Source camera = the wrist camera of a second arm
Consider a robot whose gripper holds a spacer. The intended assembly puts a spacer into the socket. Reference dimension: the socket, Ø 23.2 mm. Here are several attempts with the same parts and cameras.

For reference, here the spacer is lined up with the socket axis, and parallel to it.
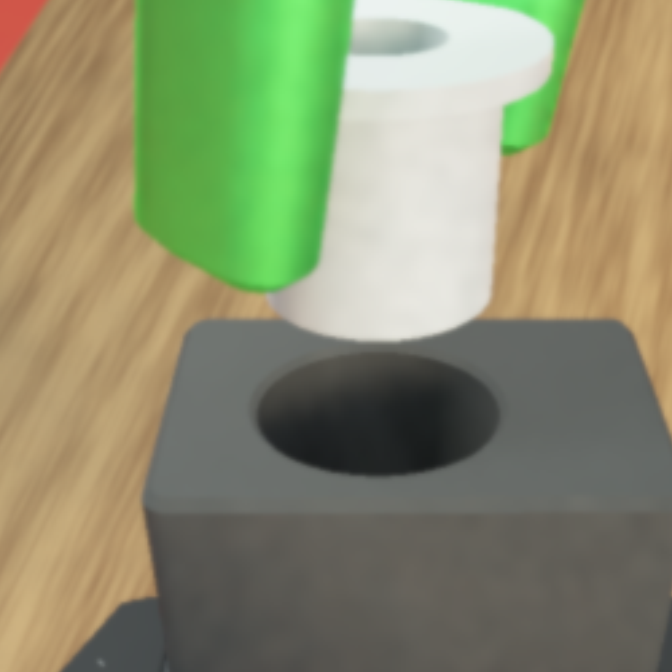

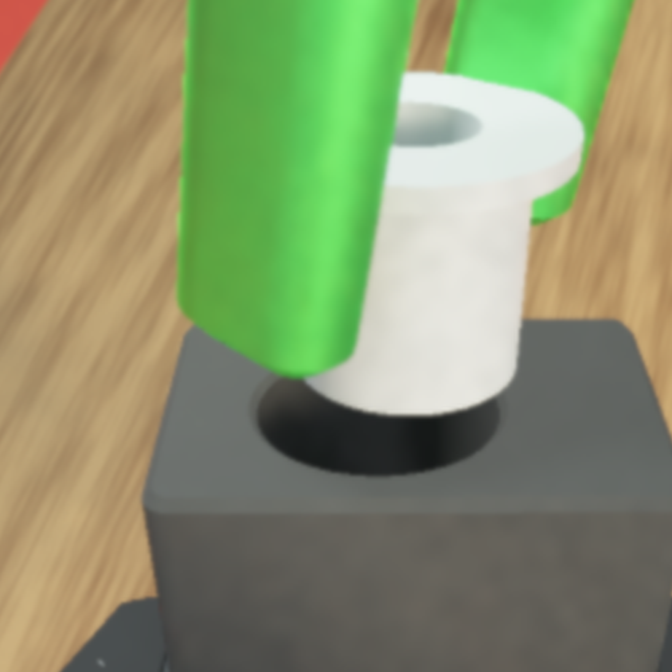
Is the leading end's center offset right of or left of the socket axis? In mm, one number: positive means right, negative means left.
+2.5
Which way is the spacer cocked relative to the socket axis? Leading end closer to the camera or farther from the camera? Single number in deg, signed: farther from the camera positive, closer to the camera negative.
0
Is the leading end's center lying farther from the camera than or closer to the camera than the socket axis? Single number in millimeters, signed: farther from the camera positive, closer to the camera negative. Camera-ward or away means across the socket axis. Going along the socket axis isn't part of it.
-1.6
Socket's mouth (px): (378,404)
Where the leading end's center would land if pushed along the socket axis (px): (405,412)
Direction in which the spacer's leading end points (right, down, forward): [-0.01, 0.77, 0.64]

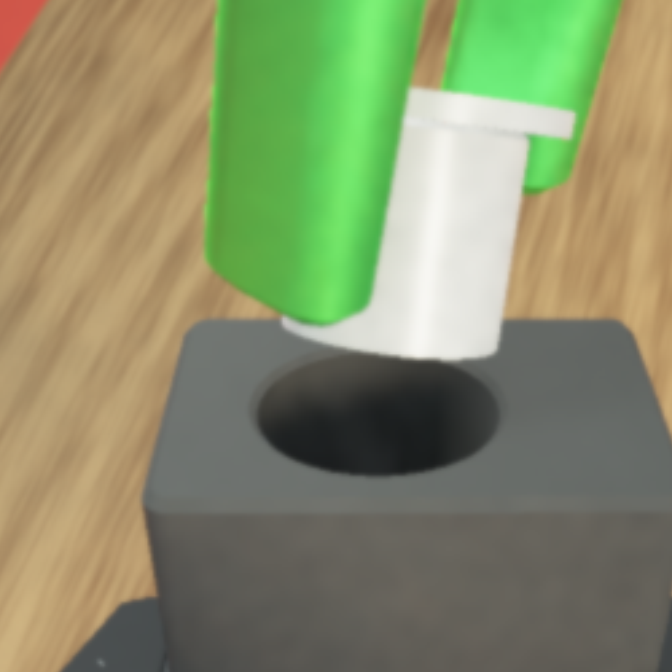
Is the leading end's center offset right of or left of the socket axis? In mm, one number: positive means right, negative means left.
+1.1
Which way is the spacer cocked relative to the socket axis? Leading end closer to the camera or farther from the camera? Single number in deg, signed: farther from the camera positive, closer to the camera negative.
-18
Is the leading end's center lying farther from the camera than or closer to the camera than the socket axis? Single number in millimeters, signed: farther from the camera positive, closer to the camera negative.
+1.7
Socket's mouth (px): (378,404)
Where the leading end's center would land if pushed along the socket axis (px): (389,395)
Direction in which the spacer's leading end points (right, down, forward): [-0.12, 0.92, 0.38]

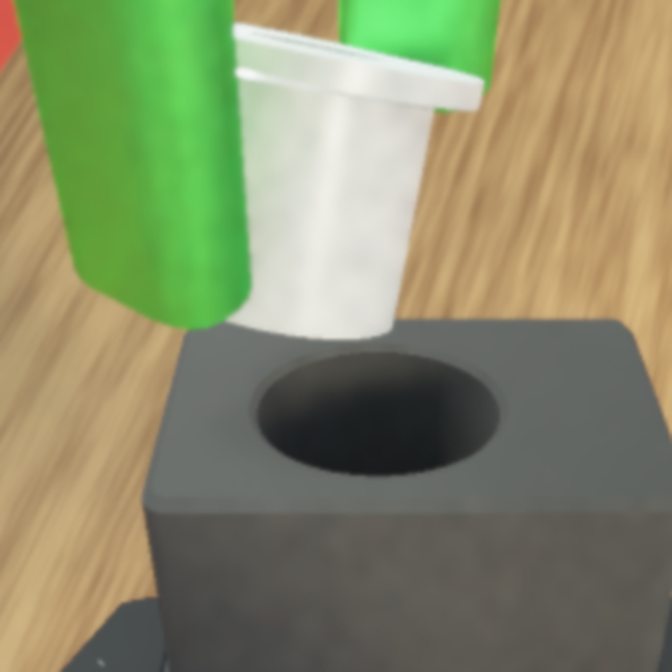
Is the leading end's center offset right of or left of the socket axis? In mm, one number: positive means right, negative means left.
-8.6
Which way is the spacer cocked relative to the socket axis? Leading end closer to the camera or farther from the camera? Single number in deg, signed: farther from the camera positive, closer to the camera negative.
-12
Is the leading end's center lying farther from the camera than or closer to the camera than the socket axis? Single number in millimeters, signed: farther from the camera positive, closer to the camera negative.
-1.6
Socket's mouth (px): (378,404)
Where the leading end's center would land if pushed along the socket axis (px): (287,415)
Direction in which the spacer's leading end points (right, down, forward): [-0.19, 0.88, 0.45]

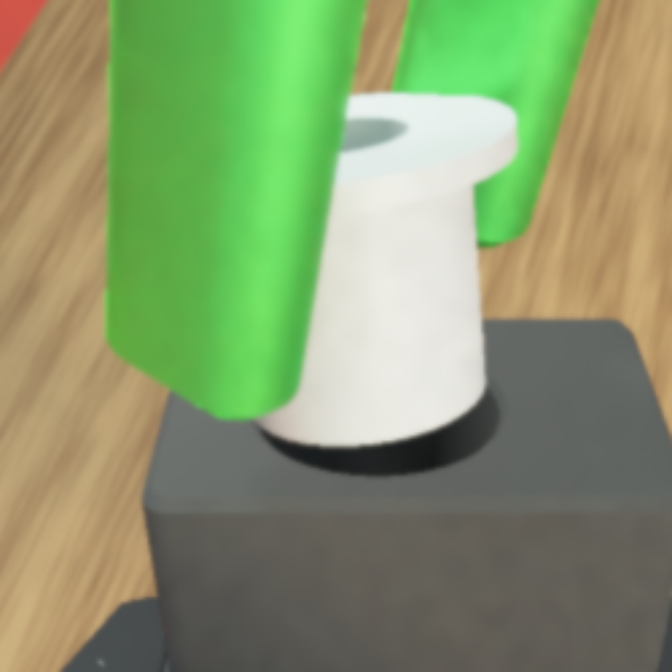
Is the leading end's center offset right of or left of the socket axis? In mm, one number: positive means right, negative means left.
-1.0
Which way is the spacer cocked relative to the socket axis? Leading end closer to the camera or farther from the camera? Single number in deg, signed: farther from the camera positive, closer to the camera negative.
-6
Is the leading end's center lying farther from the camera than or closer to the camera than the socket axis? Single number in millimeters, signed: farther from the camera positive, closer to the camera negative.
-9.7
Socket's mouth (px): (378,404)
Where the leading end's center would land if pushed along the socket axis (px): (367,460)
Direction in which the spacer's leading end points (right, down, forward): [0.11, 0.82, 0.56]

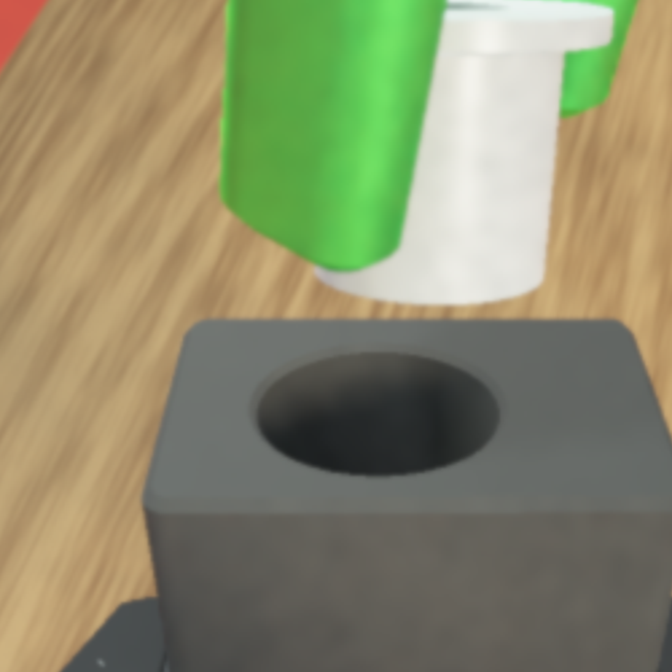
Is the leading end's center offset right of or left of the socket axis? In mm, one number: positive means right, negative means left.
+4.4
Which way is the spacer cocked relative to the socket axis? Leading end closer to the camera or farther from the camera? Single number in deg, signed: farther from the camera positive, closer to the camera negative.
-9
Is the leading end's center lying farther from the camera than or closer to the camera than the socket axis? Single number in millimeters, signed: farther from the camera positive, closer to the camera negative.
-0.4
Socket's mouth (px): (378,404)
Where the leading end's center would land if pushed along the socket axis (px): (424,406)
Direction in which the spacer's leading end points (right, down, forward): [-0.02, 0.86, 0.51]

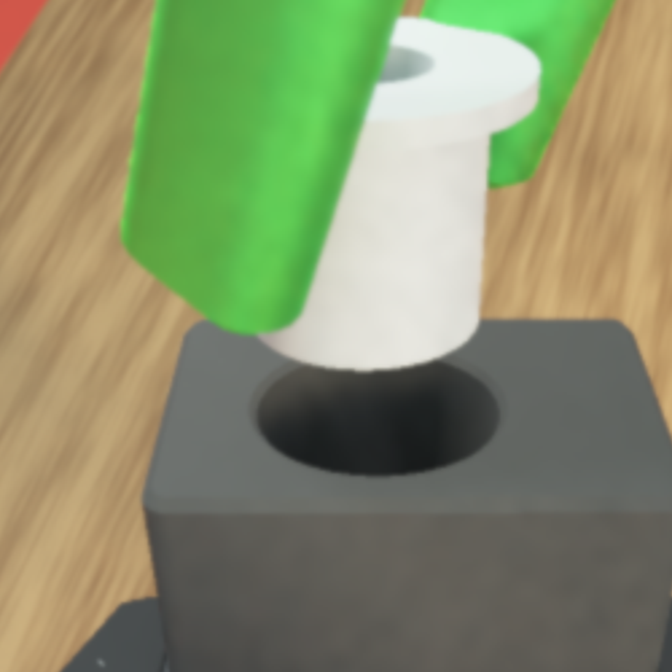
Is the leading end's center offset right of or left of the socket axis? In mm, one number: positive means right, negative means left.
-1.2
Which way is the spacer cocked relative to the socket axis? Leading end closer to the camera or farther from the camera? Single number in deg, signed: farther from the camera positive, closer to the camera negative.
0
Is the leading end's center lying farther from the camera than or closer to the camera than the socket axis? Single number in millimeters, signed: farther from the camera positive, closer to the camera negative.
-2.6
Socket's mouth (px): (378,404)
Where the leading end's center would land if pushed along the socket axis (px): (365,418)
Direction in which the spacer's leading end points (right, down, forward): [0.00, 0.77, 0.64]
